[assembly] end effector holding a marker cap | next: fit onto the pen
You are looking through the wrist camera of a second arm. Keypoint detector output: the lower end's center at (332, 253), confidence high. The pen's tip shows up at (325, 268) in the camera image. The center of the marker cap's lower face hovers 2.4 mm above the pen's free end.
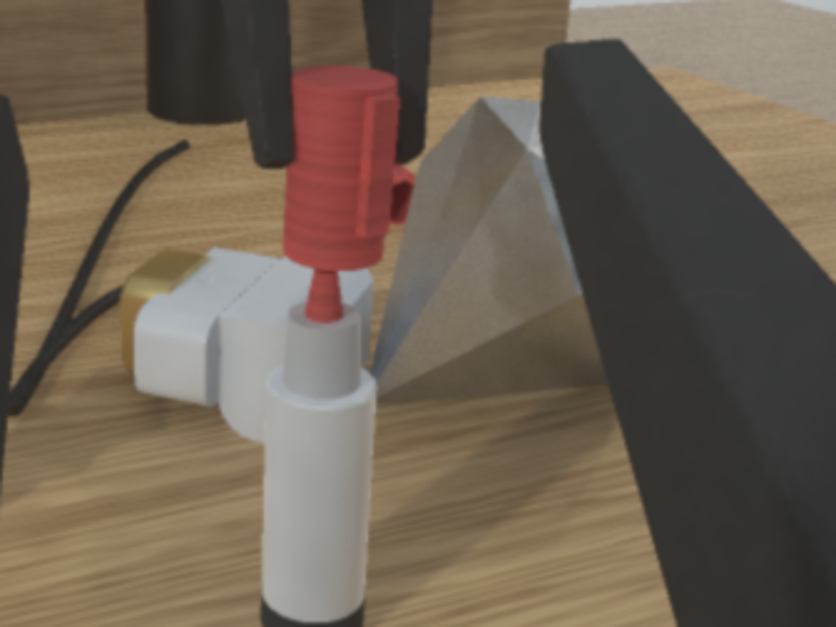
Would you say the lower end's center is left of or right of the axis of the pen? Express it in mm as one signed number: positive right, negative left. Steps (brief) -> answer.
Lower end at (332, 253), pen at (325, 268)
Gap along the axis ≈ 2.4 mm
Pushed straight on, it lands at (332, 265)
Its miss has a component of 6.3 px right
Scale that way ≈ 5.28 px/mm
Offset = 6.3 / 5.28 = 1.2 mm
=> 1.2

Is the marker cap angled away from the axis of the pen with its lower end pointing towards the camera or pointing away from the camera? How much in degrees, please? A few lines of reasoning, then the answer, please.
If it were straight, the marker cap would be seen about 68° from end-on
It's seen about 69° from end-on
Its upper end leans 69 - 68 = 1° away from the camera, so its lower end points towards the camera
=> towards, 1°

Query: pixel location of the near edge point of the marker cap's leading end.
(332, 272)

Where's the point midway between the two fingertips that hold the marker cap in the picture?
(339, 163)

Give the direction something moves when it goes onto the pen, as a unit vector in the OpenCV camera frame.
[-0.02, 0.93, 0.37]

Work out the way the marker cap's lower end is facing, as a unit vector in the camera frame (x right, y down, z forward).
[-0.05, 0.94, 0.35]

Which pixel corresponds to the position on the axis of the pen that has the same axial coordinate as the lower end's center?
(326, 257)

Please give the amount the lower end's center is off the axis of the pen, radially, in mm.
2.4 mm
